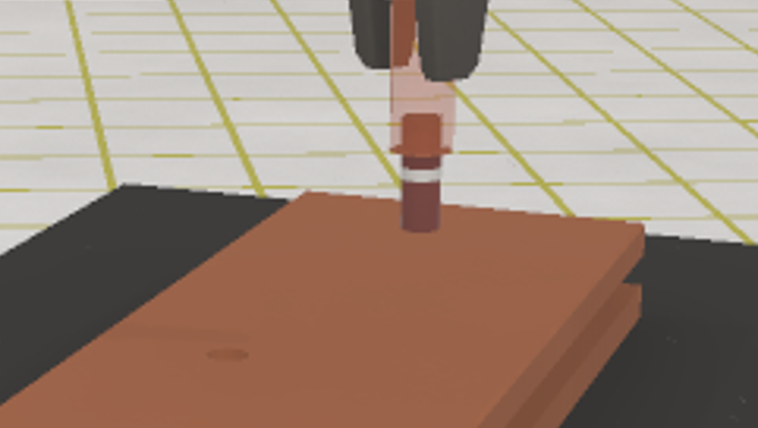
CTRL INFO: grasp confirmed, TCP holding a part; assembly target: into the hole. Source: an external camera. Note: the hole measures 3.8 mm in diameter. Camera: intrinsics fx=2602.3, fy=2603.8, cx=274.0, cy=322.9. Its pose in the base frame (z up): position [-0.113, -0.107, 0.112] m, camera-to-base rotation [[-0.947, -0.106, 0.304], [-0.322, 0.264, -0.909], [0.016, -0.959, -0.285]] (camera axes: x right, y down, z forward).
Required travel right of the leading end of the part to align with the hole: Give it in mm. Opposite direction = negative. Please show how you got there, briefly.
Tip at (420, 228), hole at (227, 354)
Gap along the axis ≈ 11.1 mm
Pushed straight in, it lands at (416, 348)
Its miss has a component of 188.4 px right
Scale that way ≈ 11.23 px/mm
Offset = 188.4 / 11.23 = 16.8 mm
Final answer: -16.8
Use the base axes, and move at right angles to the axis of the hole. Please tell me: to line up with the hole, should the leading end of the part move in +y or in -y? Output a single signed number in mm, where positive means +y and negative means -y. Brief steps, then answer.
Move right ≈ -16.8 mm, along [-0.95, -0.30, 0.00]
Move away from the camera ≈ -3.1 mm, along [0.30, -0.95, 0.00]
y: -16.8 × -0.3 + -3.1 × -0.95 = 8.0 mm
Final answer: 8.0
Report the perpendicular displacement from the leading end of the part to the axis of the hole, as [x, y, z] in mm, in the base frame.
[15.1, 8.0, 0.0]
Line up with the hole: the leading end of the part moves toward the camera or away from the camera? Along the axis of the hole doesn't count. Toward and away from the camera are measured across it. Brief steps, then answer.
Tip at (420, 228), hole at (227, 354)
Gap along the axis ≈ 11.1 mm
Pushed straight in, it lands at (416, 348)
Its miss has a component of 10.2 px away from the camera
Scale that way ≈ 3.31 px/mm
Offset = 10.2 / 3.31 = 3.1 mm
Final answer: toward
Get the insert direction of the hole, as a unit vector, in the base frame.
[0.00, 0.00, -1.00]
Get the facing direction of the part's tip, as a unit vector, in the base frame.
[-0.02, 0.01, -1.00]
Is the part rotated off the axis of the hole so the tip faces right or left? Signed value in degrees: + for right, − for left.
1
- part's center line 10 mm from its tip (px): (421, 116)
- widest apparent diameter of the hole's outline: 42 px
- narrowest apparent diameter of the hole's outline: 13 px
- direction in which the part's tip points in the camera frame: [0.00, 0.96, 0.27]
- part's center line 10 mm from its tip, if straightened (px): (423, 117)
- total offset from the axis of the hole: 17.1 mm
